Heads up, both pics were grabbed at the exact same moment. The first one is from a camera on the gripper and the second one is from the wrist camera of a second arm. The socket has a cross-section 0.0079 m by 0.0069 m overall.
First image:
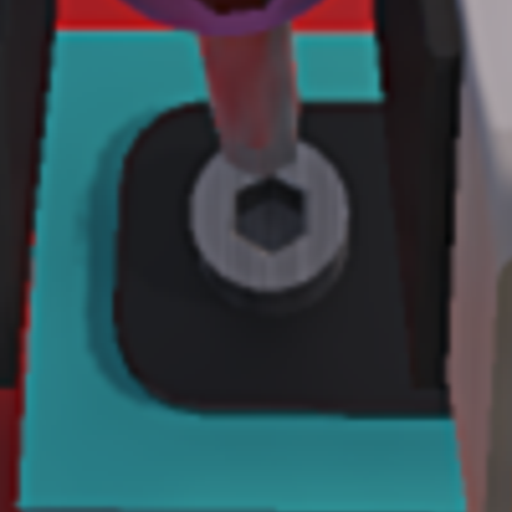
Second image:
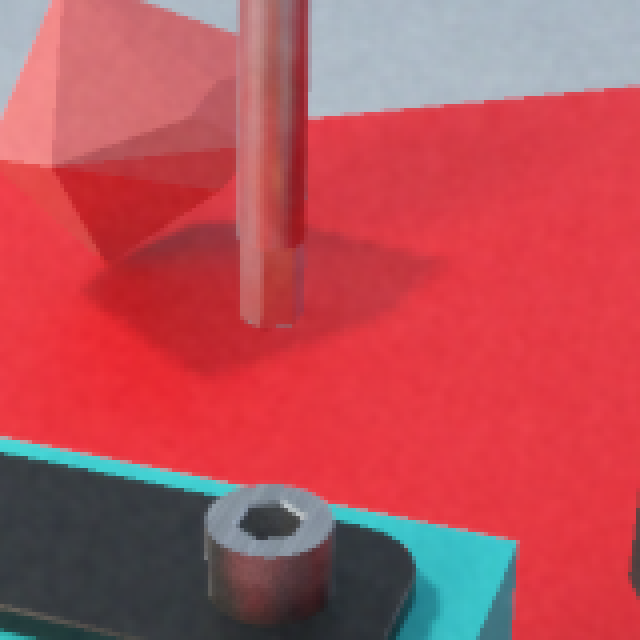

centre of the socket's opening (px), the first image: [269, 211]
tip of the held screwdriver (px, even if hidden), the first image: [260, 141]
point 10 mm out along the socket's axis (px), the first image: [266, 180]
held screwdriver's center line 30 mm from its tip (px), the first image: [243, 22]
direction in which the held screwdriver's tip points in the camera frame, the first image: [0.06, 0.48, 0.87]
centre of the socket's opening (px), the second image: [269, 519]
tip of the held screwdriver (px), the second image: [271, 317]
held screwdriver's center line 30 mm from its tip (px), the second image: [273, 61]
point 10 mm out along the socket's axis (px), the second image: [268, 447]
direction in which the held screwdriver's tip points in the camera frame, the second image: [0.02, 0.89, 0.46]
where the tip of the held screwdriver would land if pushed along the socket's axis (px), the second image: [273, 512]
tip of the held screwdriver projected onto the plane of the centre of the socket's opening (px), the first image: [268, 226]
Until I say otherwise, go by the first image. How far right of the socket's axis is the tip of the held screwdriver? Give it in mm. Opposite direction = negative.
-0.1
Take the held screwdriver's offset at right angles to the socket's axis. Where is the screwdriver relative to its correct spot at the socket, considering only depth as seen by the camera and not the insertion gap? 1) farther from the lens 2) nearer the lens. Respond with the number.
2
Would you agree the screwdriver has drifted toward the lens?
Yes
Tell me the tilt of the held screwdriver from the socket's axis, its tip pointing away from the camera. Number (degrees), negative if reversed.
0
